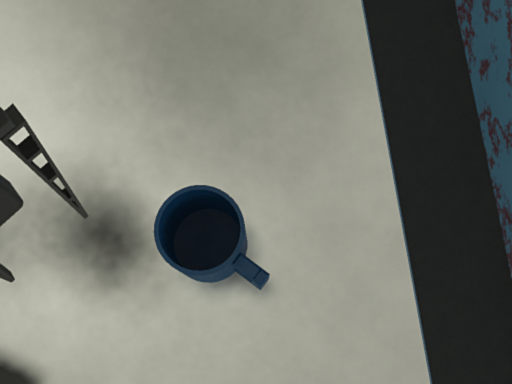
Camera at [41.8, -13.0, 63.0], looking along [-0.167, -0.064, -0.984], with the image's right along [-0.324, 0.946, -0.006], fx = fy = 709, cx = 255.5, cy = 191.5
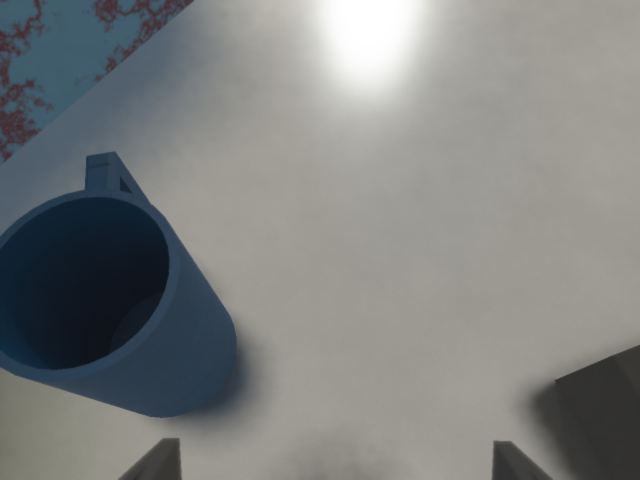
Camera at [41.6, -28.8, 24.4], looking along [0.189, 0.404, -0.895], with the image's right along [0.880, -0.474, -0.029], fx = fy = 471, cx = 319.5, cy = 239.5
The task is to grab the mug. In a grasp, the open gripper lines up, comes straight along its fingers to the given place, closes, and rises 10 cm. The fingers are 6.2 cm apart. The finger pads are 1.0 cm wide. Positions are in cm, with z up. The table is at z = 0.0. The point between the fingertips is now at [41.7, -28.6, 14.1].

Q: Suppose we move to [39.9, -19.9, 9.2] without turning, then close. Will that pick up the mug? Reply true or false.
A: true
